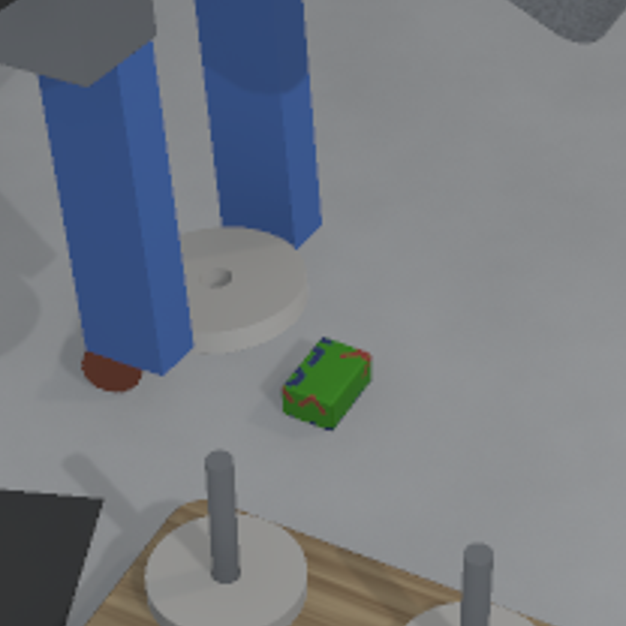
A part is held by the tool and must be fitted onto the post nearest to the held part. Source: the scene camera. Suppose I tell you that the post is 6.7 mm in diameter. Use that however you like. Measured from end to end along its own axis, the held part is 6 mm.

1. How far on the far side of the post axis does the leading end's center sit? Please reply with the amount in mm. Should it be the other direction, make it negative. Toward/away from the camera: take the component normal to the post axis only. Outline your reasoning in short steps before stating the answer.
Leading end at x=218, y=300, post at x=219, y=460
Gap along the axis ≈ 46.2 mm
Pushed straight on, it lands at x=226, y=450
Its miss has a component of 9.5 px away from the camera
Scale that way ≈ 3.04 px/mm
Offset = 9.5 / 3.04 = 3.1 mm
Answer: 3.1

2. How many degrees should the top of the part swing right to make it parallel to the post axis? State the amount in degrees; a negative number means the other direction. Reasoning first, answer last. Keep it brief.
Leading end at x=218, y=300
10 mm back along its center line: x=213, y=262
If it were straight, that would be at x=215, y=264
The difference has a component of 2.4 px left
At about 4.67 px/mm, that's 2.4 / 4.67 = 0.5 mm
Its top leans asin(0.5 / 10) = 3° that way, so its leading end points right
Answer: 3
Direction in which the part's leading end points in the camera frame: [0.05, 0.81, 0.59]
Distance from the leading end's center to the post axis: 3.7 mm
